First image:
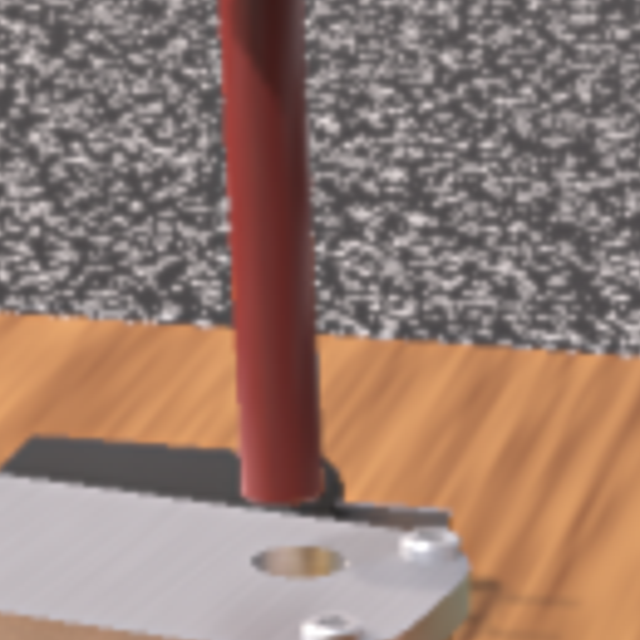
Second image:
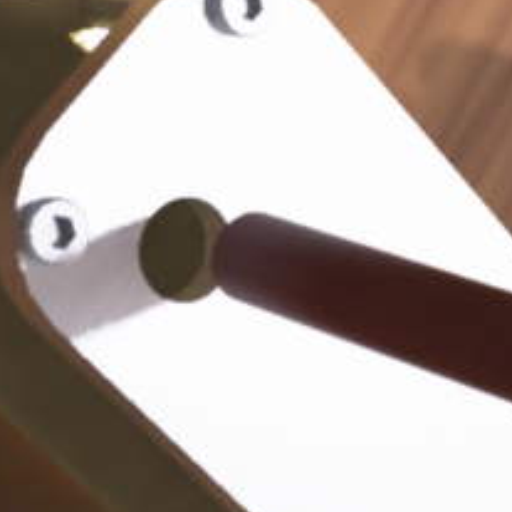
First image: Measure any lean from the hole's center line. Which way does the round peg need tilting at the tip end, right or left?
Left
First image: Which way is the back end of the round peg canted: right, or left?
It's canted left.
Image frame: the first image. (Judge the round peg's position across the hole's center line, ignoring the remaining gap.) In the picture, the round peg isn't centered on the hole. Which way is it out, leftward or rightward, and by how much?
Leftward, 2 mm
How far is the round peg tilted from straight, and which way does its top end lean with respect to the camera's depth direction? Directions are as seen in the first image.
6 degrees, top end away from the camera
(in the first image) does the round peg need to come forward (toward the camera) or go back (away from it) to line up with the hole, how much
back, 1 mm
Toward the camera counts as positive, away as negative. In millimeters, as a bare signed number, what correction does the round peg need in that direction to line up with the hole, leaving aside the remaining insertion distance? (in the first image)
-1
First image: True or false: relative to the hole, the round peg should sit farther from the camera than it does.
True
